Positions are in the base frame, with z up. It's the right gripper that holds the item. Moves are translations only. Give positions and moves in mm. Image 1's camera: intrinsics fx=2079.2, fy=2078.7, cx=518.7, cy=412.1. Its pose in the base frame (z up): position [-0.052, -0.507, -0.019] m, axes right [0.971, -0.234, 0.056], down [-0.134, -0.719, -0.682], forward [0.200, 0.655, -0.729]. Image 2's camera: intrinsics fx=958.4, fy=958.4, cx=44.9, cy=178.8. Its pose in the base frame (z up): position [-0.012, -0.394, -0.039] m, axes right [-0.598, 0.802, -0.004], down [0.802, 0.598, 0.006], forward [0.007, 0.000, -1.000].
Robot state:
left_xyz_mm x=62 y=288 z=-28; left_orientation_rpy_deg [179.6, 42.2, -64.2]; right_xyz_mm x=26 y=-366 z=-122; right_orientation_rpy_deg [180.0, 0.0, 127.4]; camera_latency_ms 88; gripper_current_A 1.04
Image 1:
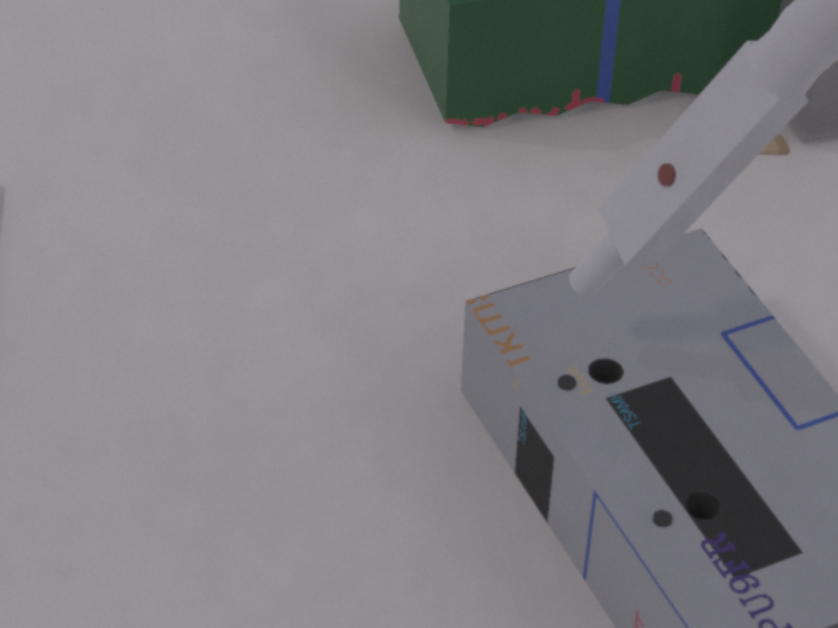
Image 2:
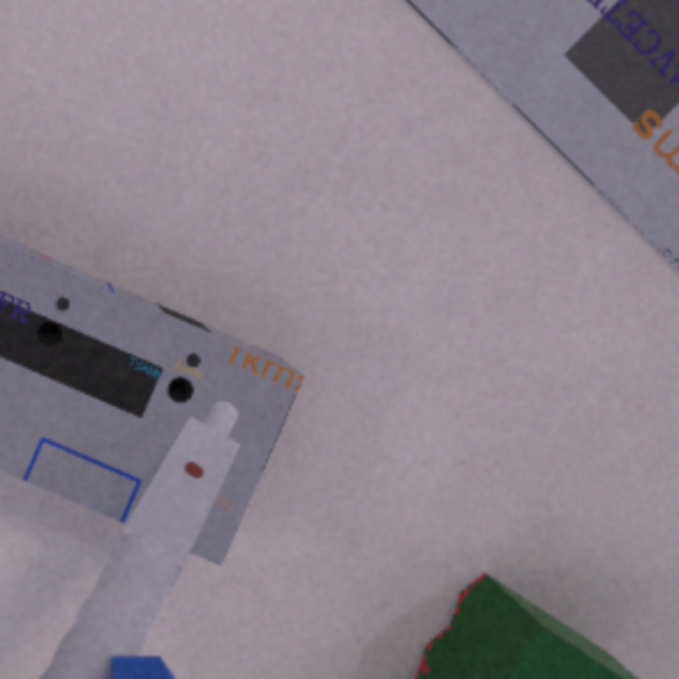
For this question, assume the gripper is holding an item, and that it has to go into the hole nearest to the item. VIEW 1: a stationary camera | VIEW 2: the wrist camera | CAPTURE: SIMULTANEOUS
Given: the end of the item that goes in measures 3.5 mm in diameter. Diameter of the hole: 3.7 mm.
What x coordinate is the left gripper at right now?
62 mm
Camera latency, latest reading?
88 ms
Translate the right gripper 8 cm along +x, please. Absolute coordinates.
x=106 y=-366 z=-122
